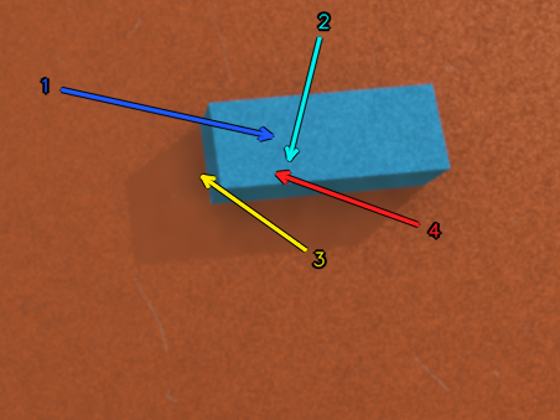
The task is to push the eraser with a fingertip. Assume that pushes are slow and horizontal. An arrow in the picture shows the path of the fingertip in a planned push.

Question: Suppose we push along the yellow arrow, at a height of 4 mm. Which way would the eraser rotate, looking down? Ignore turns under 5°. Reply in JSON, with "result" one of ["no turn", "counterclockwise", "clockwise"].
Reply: {"result": "clockwise"}
